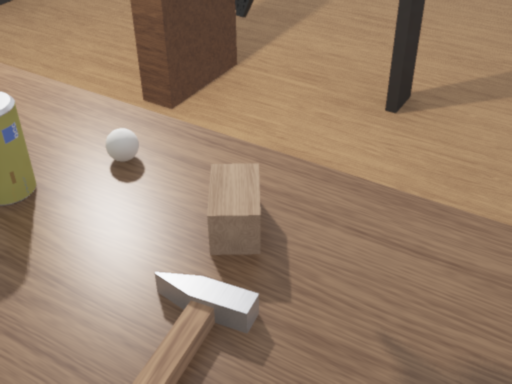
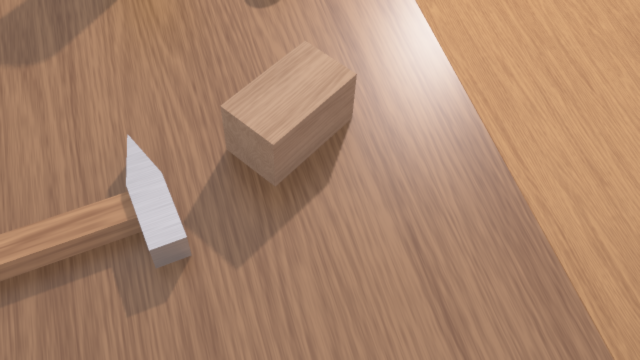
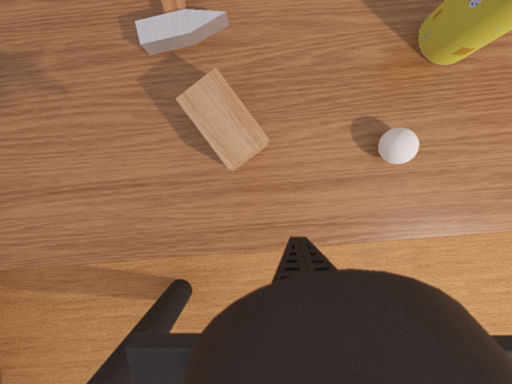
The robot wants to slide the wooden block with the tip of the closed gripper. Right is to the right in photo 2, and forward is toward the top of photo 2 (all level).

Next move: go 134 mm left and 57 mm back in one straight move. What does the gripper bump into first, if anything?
Nothing
